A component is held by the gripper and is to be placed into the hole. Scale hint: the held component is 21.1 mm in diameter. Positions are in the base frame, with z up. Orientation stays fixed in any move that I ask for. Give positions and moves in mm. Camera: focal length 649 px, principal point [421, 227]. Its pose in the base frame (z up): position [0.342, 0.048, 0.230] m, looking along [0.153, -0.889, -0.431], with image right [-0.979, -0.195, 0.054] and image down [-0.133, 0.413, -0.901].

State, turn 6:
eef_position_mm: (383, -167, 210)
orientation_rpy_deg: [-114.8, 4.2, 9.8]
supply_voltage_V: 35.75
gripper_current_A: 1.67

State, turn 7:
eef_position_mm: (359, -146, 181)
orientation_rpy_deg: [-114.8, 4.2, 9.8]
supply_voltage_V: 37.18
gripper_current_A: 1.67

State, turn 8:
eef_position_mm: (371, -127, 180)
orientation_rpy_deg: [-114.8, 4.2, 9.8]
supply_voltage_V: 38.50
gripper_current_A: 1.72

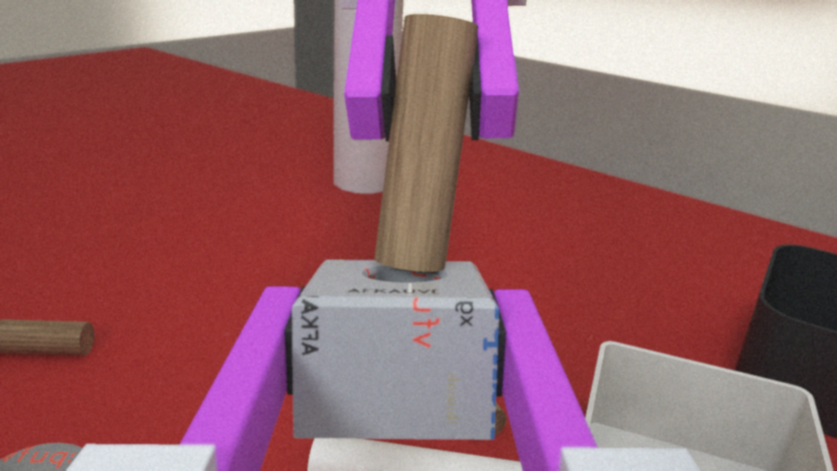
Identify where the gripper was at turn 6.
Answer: (383, -167, 210)
